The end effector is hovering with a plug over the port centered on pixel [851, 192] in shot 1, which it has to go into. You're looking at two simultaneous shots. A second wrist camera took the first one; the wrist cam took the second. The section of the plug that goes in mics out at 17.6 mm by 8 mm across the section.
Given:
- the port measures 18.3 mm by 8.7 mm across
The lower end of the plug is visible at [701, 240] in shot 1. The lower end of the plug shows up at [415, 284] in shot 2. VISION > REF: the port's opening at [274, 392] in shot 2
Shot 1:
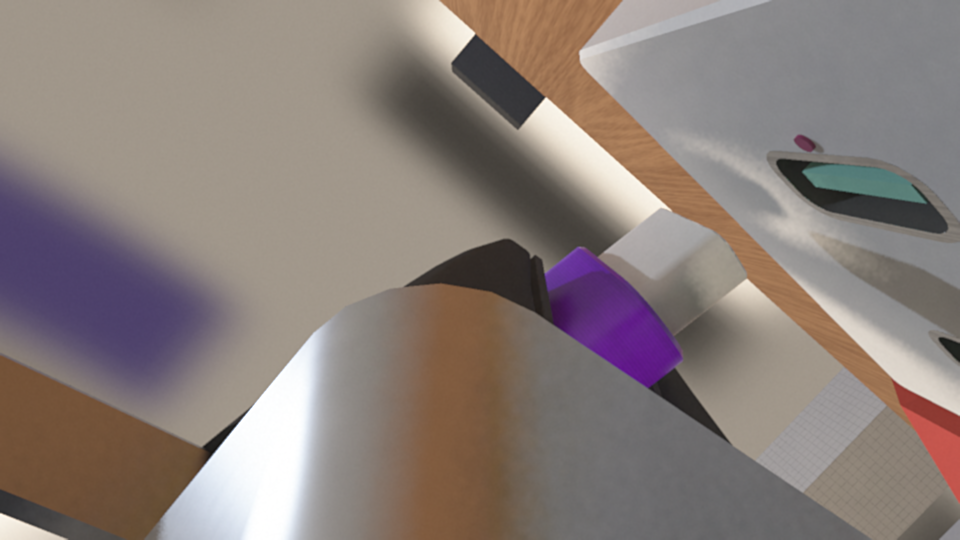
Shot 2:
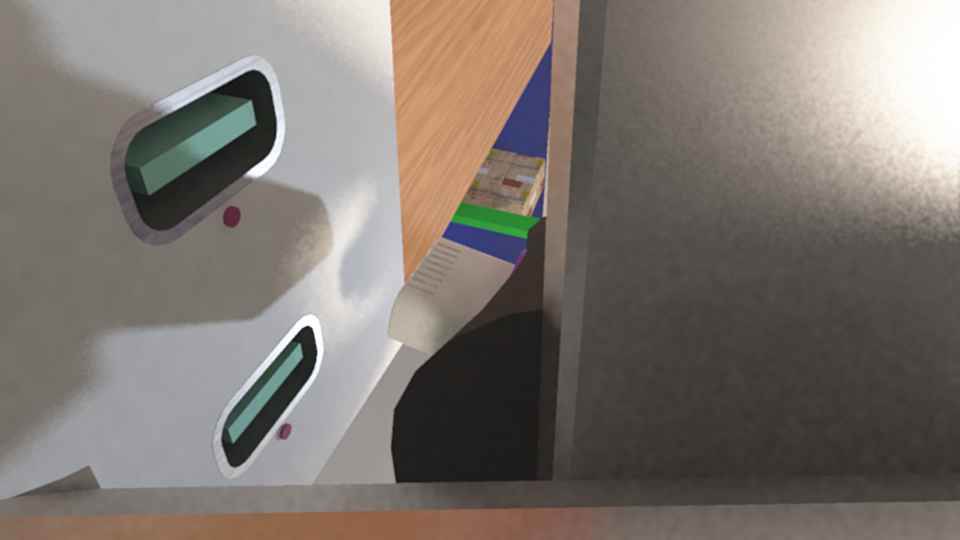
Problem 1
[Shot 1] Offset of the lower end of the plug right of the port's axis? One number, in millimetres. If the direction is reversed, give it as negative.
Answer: -8
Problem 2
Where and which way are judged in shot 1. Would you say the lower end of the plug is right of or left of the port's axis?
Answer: Left
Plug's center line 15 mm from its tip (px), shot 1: [609, 312]
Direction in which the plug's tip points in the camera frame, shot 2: [-0.93, -0.35, 0.12]
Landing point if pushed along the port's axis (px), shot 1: [747, 189]
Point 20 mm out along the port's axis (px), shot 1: [707, 349]
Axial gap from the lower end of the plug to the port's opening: 9 mm
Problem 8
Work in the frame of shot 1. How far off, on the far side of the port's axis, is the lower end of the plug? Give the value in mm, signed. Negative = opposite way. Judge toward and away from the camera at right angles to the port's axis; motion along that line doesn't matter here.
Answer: 19
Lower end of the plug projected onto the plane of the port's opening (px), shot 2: [357, 270]
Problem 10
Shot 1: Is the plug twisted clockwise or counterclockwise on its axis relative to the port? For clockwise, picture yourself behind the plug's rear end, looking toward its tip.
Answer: Clockwise
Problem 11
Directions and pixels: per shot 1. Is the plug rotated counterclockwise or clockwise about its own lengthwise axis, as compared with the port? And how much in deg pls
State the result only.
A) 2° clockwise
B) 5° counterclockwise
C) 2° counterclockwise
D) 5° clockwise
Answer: D
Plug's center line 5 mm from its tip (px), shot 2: [449, 297]
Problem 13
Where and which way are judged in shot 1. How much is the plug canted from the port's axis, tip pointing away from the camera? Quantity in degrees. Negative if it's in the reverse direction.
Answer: 4
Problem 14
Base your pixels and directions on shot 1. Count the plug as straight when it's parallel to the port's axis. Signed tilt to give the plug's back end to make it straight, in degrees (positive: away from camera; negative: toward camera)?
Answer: +4°
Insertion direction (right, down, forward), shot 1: [0.65, -0.75, -0.08]
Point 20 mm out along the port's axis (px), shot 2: [433, 442]
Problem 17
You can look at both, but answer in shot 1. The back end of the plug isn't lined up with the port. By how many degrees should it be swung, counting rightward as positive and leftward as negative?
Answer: +9°
